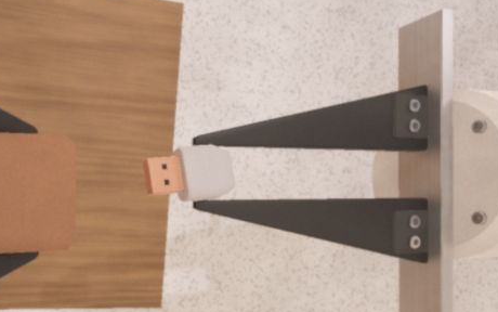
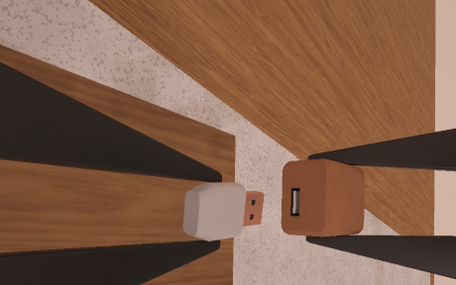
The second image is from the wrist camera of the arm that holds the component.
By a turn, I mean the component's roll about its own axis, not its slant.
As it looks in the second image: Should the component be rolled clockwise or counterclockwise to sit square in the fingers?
Counterclockwise
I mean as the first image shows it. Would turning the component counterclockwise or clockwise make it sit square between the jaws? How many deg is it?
Clockwise, 11°
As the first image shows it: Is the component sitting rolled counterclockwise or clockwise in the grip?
Counterclockwise
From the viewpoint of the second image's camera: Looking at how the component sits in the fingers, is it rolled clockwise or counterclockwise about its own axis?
Clockwise
